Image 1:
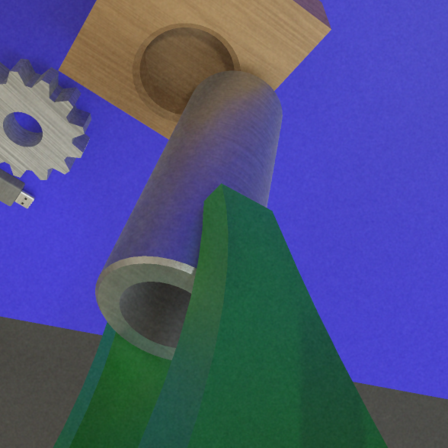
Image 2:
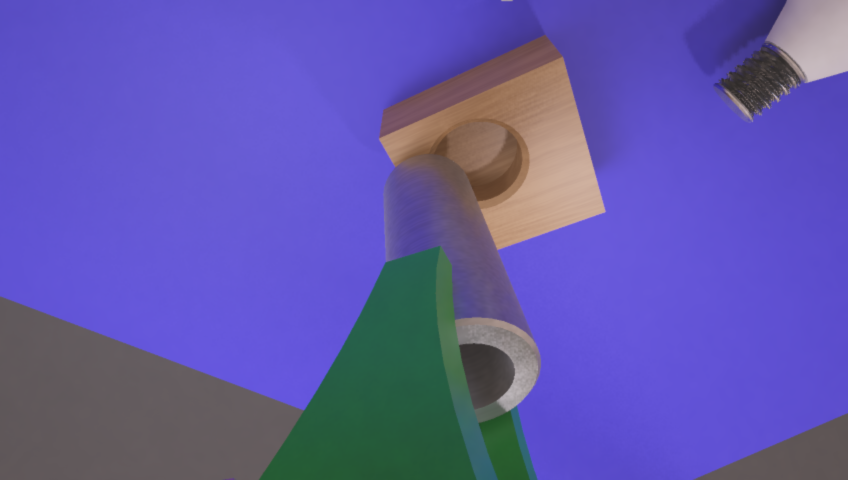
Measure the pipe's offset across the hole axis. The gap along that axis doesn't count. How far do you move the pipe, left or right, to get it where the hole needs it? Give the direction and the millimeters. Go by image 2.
17.5 mm right
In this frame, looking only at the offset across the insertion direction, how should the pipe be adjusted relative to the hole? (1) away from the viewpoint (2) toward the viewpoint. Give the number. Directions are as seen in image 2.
2
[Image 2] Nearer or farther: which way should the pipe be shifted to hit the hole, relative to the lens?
Nearer
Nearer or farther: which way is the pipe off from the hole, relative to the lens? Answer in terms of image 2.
Farther
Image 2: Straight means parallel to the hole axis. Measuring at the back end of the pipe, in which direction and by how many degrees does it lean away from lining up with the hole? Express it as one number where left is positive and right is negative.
-6°
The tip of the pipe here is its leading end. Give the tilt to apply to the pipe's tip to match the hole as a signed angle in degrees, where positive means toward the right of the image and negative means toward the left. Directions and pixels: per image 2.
+6°
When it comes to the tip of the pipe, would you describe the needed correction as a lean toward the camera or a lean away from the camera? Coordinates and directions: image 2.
Toward
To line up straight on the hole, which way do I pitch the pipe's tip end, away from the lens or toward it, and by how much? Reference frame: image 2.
Toward the lens, 5°
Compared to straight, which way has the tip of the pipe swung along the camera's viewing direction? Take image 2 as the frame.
Away from the camera
